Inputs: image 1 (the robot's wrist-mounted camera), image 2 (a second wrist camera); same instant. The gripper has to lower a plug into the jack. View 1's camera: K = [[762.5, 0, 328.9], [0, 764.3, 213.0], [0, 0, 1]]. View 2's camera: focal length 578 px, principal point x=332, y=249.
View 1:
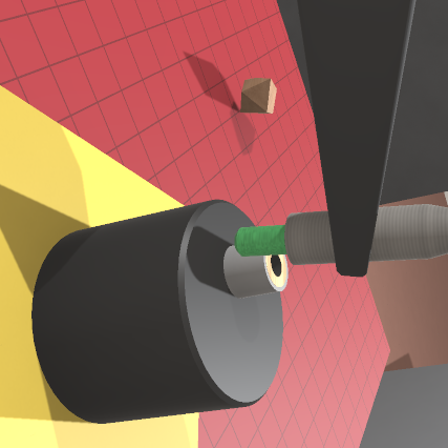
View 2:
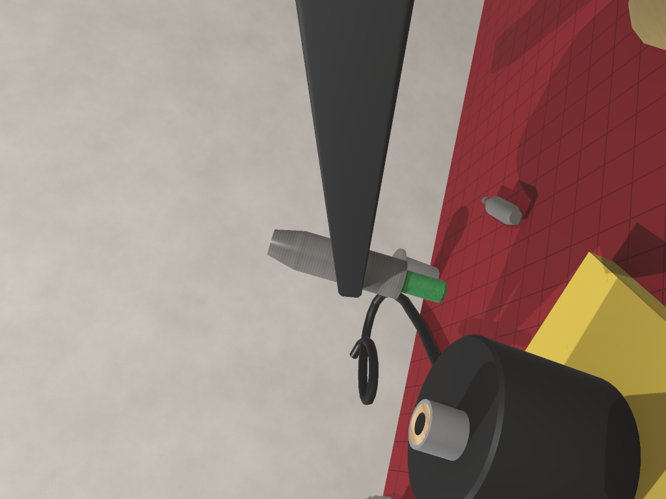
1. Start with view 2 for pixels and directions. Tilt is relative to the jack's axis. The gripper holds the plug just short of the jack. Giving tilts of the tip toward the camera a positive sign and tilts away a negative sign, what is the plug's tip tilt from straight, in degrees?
+7.8°

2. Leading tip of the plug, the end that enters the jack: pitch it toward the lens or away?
Away

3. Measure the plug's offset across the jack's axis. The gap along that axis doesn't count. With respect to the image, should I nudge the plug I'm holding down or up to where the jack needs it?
down

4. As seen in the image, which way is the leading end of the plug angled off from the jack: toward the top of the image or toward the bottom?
top

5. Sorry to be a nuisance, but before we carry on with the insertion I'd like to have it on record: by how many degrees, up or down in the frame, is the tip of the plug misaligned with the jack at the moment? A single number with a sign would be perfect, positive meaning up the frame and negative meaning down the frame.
+2.8°

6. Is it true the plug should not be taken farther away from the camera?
No

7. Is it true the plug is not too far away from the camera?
Yes

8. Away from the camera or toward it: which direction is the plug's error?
Toward the camera.
